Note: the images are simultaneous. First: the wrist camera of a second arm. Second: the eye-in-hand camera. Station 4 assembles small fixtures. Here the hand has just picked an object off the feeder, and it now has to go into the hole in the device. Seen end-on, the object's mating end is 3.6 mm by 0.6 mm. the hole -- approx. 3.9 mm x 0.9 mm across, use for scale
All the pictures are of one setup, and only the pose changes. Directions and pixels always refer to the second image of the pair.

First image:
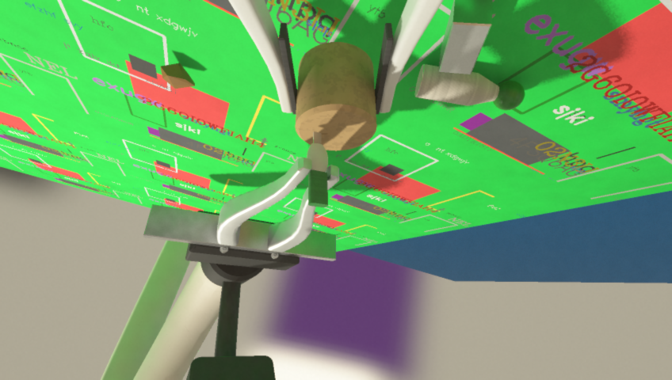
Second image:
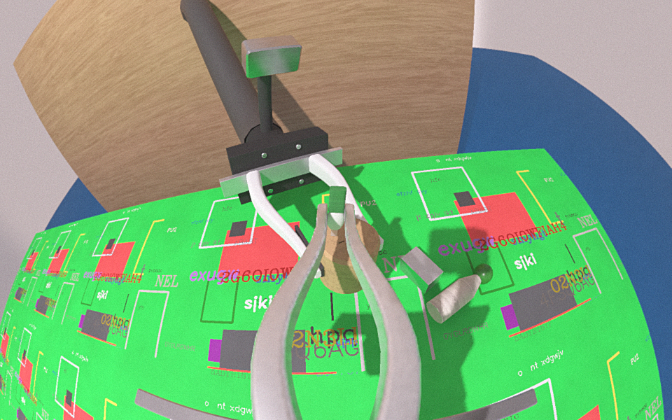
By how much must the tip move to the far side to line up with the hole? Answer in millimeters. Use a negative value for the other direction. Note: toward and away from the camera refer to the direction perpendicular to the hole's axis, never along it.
-2
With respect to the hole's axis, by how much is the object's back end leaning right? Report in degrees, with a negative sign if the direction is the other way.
+2
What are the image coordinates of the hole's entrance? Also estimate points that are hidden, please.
(341, 242)
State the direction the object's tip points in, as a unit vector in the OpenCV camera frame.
[-0.07, 0.74, 0.67]

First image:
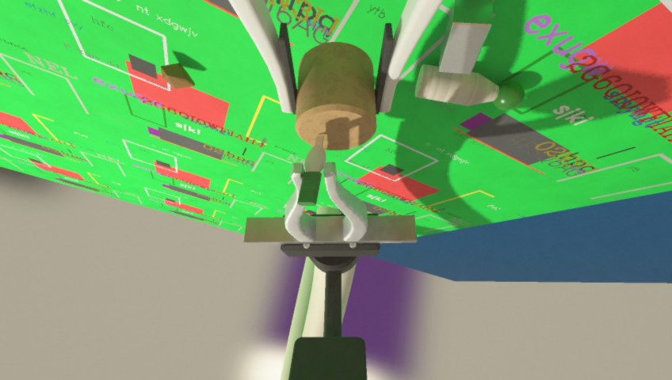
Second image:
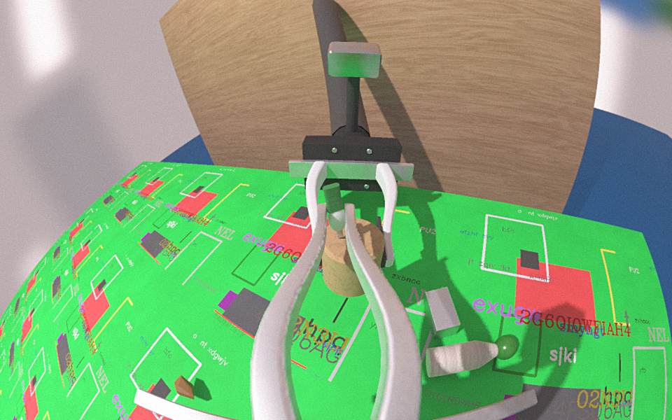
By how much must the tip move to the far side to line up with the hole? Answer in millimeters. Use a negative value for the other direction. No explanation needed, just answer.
0
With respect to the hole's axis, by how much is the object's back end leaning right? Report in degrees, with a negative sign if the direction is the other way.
-9
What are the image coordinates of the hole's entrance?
(343, 238)
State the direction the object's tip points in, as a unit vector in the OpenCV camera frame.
[0.15, 0.79, 0.59]

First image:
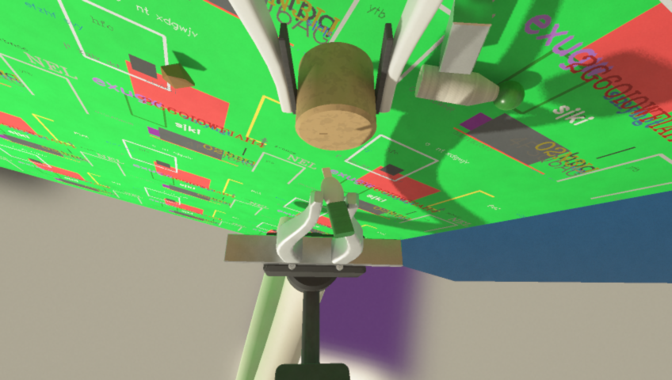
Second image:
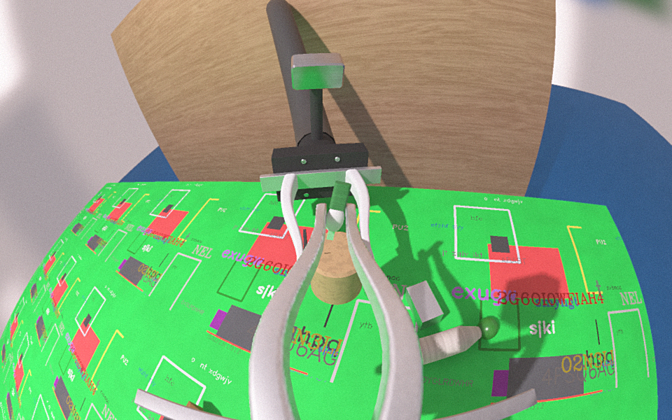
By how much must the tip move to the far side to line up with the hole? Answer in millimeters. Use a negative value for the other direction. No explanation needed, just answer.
+3
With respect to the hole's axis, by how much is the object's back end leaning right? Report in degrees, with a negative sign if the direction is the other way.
+13
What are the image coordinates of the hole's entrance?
(327, 253)
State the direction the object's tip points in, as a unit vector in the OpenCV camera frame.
[-0.21, 0.87, 0.45]

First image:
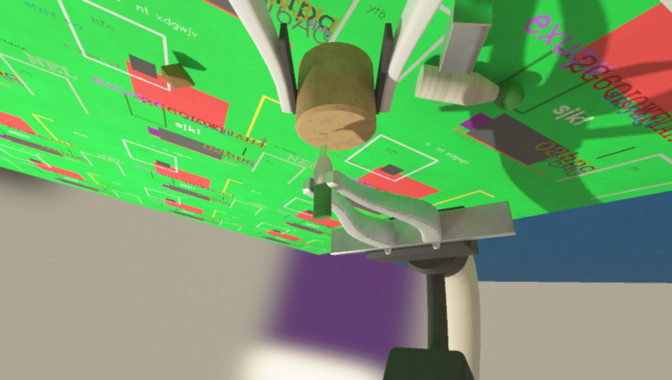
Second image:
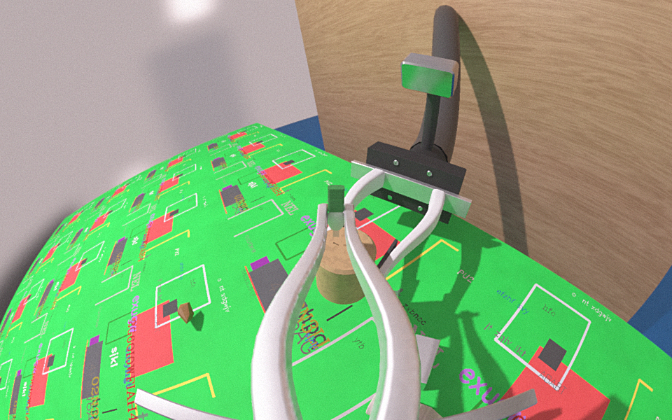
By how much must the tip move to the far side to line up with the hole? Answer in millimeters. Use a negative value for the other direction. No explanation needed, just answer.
0
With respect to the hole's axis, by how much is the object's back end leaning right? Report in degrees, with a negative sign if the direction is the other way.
0
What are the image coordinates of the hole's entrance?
(336, 243)
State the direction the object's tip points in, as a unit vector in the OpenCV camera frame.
[0.00, 0.77, 0.64]
